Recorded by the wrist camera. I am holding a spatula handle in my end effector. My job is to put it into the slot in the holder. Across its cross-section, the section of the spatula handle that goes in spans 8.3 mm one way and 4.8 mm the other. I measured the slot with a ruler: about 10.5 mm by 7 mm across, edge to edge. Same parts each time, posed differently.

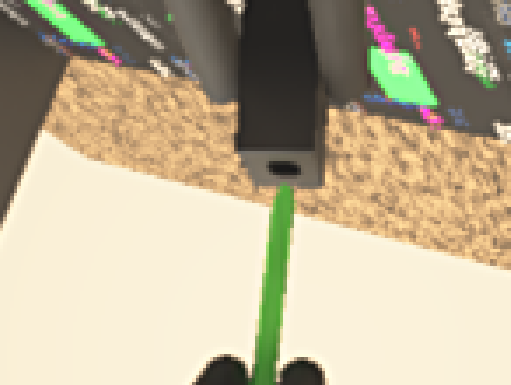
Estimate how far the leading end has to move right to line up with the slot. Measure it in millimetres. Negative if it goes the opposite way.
0
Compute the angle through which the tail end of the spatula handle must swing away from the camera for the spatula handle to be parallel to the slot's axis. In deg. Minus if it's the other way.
8
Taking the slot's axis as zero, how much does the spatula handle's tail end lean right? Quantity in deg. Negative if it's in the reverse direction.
-3
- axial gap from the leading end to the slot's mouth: 4 mm

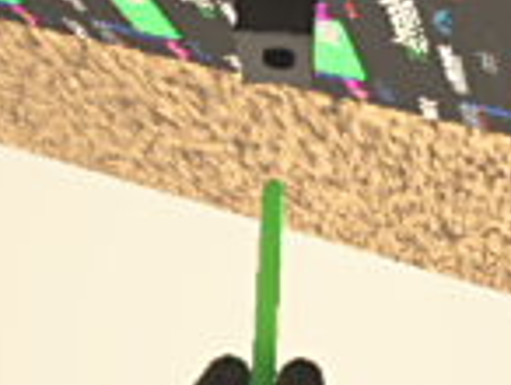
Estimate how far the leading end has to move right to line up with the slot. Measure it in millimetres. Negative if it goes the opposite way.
0
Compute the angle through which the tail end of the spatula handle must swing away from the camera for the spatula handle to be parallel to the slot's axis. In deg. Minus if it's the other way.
0
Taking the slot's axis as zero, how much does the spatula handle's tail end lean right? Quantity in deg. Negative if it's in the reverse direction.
0
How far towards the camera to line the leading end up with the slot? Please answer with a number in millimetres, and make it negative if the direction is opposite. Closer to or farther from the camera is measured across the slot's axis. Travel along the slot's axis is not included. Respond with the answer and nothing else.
0
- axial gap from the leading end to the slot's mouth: 27 mm

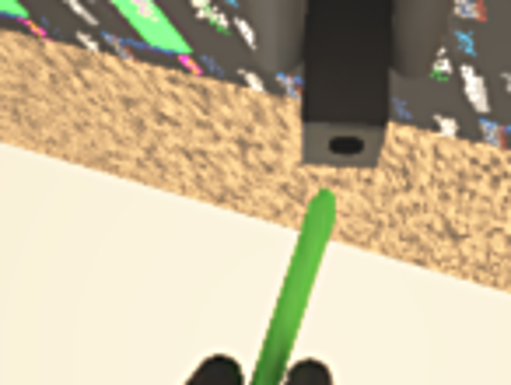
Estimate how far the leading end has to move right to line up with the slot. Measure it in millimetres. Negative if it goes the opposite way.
3
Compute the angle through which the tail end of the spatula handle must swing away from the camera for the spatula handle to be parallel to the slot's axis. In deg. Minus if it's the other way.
4
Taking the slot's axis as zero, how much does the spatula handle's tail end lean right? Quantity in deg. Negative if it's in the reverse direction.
-15
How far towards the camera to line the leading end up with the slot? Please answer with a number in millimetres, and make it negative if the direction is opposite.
12
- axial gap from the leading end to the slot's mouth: 6 mm

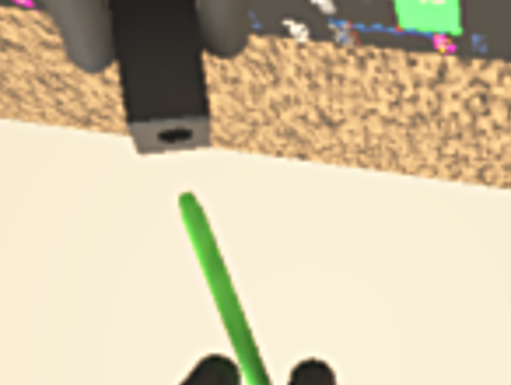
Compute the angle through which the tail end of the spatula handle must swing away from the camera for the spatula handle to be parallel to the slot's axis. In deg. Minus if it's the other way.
-8
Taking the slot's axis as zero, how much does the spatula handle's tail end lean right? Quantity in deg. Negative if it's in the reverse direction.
14
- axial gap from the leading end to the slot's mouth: 13 mm

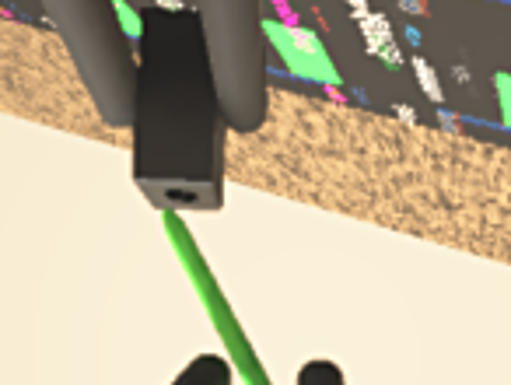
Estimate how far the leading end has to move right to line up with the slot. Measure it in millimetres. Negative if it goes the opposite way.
3
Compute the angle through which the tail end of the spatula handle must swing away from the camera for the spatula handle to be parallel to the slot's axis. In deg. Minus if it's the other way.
21
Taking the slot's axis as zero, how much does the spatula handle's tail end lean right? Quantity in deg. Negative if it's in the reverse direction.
27
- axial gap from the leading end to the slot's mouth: 3 mm
